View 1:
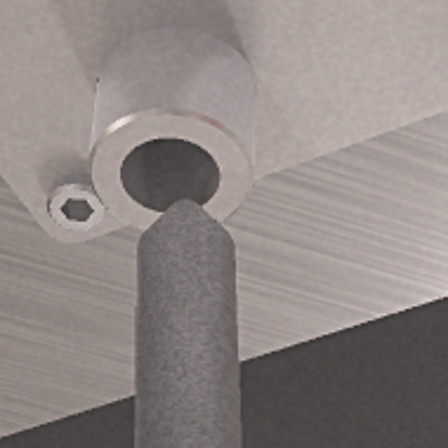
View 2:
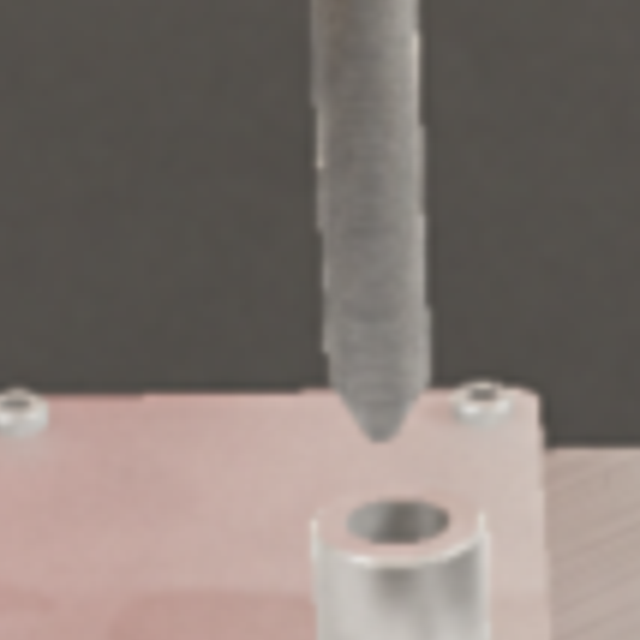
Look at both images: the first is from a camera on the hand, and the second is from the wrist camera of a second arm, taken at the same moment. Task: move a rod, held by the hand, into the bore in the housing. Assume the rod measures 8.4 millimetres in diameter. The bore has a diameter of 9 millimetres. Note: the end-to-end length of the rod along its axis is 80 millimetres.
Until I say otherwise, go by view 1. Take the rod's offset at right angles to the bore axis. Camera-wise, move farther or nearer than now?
Farther
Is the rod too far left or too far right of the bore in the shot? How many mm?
Right, 1.6 mm
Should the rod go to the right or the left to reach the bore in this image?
The left
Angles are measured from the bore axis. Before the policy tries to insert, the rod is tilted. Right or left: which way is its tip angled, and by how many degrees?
Left, 3 degrees
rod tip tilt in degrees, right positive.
-3
